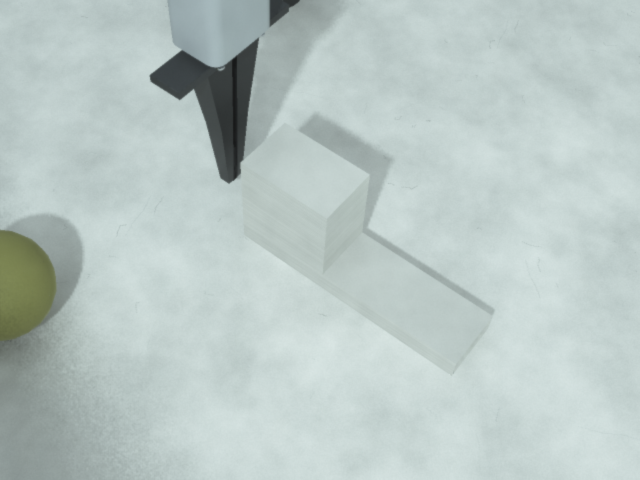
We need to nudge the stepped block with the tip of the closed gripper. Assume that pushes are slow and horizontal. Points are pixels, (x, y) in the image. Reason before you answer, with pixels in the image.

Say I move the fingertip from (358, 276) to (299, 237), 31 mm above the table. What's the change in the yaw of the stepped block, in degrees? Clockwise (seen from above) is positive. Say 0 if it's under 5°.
Center of mass: (328, 229)
Looking along the push, its line passes 17 mm left of the center of mass.
Pushing on the left turns it clockwise.
Answer: 6
